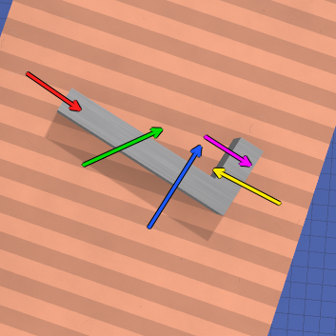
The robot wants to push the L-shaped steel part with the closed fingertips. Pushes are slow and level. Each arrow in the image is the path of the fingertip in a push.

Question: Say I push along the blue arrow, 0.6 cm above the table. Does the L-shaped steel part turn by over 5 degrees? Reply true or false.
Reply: true
